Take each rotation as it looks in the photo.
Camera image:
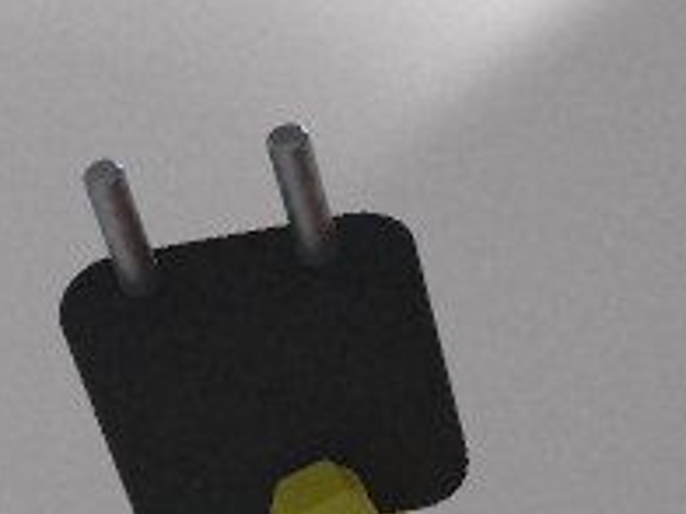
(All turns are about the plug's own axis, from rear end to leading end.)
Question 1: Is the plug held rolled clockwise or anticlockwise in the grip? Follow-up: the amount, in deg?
18° clockwise
